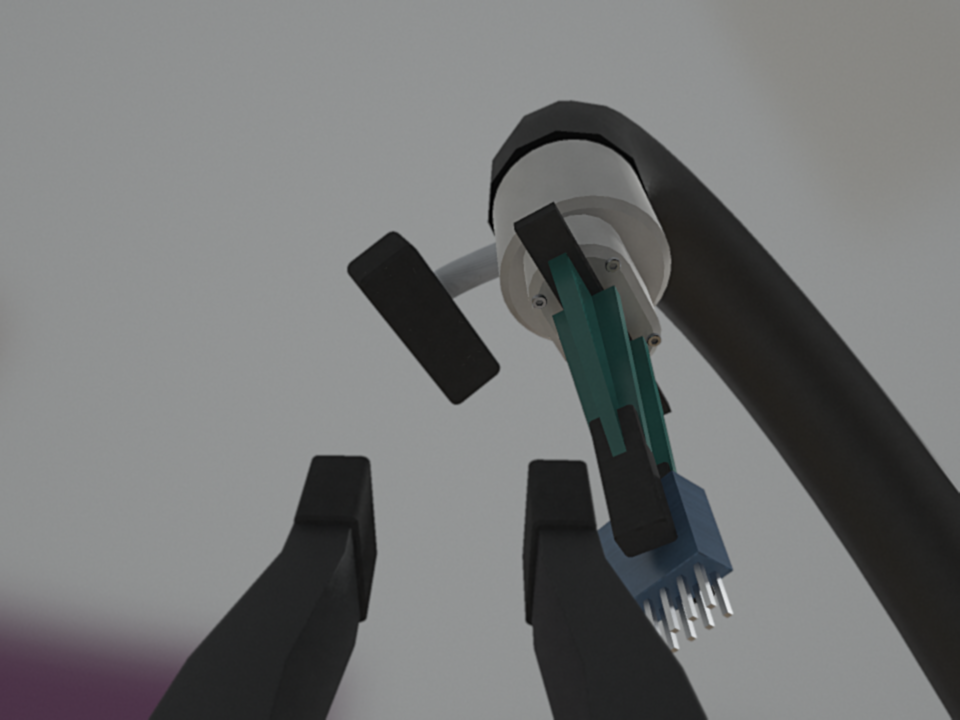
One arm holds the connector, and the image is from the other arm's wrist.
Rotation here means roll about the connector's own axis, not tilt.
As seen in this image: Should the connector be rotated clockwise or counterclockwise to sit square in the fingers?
Clockwise

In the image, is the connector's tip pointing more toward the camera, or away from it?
Toward
